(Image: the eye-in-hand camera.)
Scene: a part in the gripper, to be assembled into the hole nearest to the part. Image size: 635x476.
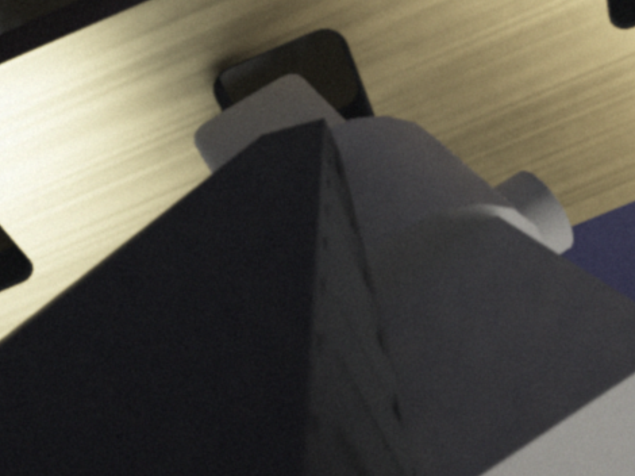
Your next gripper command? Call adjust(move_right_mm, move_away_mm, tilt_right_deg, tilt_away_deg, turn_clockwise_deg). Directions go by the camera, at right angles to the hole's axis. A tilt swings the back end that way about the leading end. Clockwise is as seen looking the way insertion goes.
adjust(4.6, -0.8, -14, 1, 0)
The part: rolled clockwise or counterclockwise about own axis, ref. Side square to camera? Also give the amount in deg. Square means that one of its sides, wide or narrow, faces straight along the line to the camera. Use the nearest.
Clockwise, 10°
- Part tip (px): (265, 145)
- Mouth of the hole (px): (297, 106)
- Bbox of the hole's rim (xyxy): [209, 25, 376, 179]
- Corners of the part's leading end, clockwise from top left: (189, 131), (294, 69), (333, 158), (239, 215)
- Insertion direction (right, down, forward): [-0.22, -0.65, 0.73]
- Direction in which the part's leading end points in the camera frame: [-0.44, -0.55, 0.71]
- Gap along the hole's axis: 5 mm
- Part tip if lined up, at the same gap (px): (304, 128)
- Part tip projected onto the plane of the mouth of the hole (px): (260, 123)
